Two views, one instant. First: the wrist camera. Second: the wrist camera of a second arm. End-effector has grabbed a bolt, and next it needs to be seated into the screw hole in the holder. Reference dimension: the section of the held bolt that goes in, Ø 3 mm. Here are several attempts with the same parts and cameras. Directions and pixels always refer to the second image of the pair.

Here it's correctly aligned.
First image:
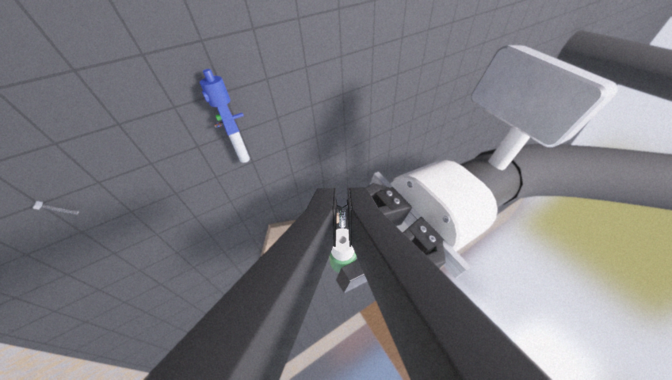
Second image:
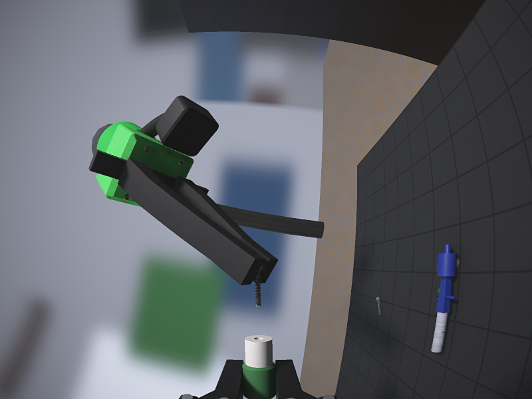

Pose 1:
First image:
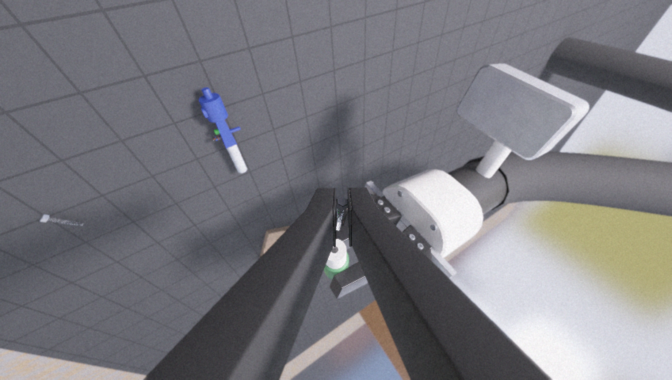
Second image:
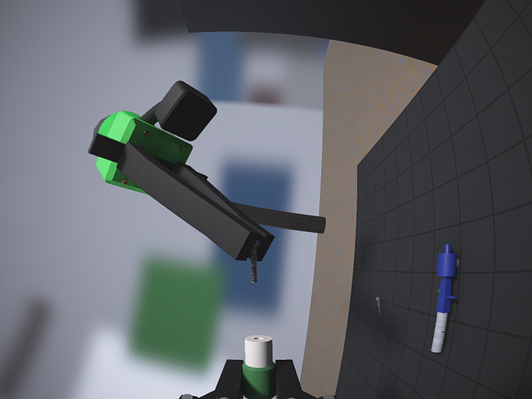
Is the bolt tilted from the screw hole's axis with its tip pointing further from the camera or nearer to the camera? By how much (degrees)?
Further, 10°
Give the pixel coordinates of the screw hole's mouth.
(258,338)
